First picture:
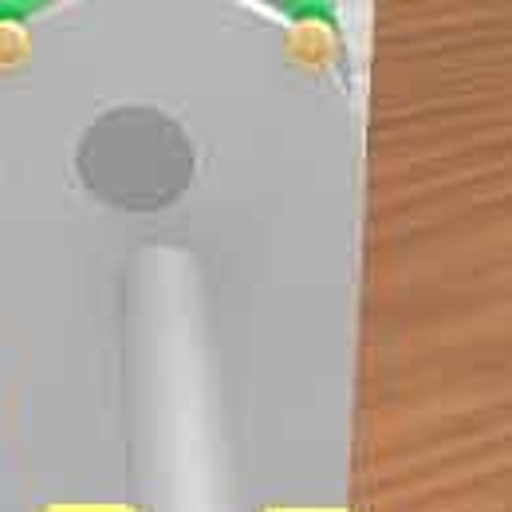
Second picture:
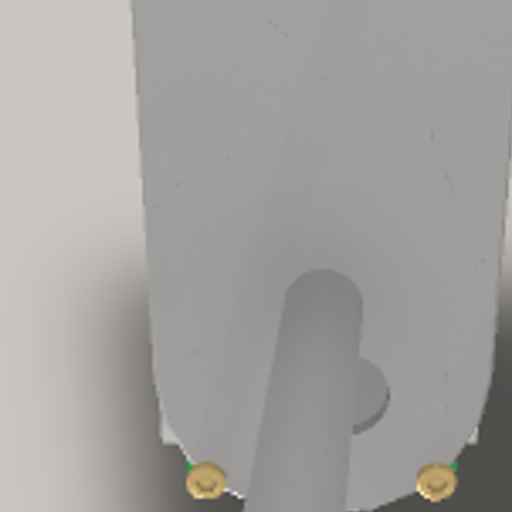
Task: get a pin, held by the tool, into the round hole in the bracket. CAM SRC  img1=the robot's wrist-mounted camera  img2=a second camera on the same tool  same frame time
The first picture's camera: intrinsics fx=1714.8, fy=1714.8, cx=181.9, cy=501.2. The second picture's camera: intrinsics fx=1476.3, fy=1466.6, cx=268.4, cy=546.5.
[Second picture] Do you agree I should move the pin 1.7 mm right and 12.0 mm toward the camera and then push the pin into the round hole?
No. That move goes the wrong way. Tilt the pin's tail end 4.2° right, pivoting on its tip. Shift the pin 1.7 mm right and 12.0 mm away from the camera. Then push it straight in.
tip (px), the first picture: [162, 287]
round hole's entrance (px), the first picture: [135, 160]
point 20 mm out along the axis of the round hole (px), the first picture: [125, 261]
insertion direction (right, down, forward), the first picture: [0.02, -0.57, 0.82]
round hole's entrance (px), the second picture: [342, 396]
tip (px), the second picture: [323, 306]
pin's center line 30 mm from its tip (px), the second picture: [303, 450]
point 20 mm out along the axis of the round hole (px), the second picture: [347, 492]
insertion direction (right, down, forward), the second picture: [0.02, -0.57, 0.82]
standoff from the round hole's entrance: 1.7 mm
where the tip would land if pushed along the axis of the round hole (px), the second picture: [323, 299]
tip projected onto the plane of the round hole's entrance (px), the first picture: [162, 278]
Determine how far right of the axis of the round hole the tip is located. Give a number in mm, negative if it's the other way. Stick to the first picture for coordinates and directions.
3.4
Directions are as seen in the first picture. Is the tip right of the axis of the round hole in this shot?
yes
